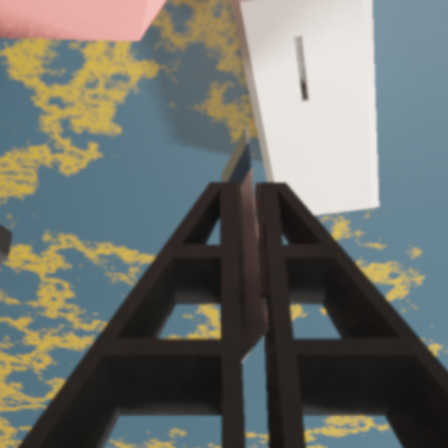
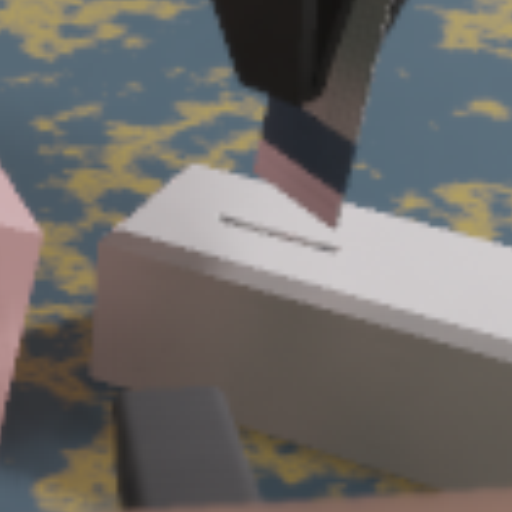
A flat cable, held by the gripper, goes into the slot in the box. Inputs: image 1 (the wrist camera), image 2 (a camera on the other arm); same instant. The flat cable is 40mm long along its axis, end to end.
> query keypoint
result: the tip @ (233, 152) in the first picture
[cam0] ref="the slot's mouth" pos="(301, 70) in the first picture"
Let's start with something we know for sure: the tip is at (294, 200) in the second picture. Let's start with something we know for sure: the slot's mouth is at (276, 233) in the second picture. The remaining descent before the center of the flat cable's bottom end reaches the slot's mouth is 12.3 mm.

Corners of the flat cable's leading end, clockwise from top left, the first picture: (244, 127), (247, 127), (223, 175), (221, 174)
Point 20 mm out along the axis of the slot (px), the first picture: (310, 143)
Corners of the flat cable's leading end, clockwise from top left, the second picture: (254, 172), (257, 171), (336, 229), (332, 230)
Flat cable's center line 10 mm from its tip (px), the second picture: (313, 114)
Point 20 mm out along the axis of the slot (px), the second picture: (293, 74)
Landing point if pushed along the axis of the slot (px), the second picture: (282, 300)
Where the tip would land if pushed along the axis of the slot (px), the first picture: (232, 108)

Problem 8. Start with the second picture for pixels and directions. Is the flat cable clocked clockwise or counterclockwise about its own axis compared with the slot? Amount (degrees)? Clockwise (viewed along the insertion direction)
Clockwise, 29°

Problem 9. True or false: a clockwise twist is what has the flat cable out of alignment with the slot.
True

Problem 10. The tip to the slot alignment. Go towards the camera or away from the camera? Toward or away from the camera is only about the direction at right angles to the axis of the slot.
Away

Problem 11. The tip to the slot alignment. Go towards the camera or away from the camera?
Away

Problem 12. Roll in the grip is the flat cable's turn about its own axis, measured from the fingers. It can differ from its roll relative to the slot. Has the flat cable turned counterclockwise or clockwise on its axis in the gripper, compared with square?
Clockwise

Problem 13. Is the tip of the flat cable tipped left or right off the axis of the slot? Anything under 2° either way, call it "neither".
Left

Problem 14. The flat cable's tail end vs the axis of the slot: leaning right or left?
Right

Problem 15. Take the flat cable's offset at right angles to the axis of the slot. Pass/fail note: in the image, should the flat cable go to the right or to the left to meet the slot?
To the left

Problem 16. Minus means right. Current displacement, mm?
-1.5 mm
